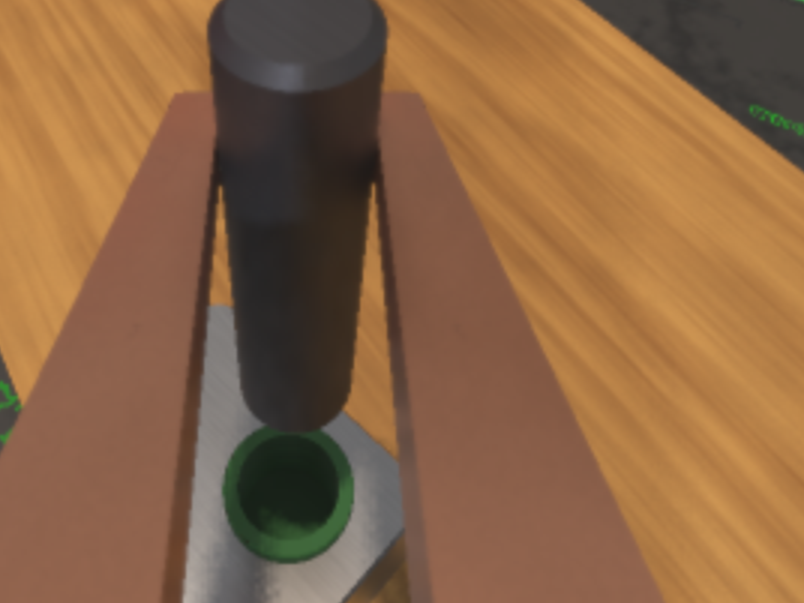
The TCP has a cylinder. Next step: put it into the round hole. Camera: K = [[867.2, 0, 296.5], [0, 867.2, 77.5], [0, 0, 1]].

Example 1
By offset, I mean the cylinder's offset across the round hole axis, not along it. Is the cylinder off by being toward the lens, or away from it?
Away from the lens, 3 mm.
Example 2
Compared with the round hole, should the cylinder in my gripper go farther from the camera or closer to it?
It should go closer to the camera.
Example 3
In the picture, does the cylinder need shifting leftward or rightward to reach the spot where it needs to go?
It needs shifting leftward.
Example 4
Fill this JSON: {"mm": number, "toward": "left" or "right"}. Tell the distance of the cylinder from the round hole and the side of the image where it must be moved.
{"mm": 2, "toward": "left"}
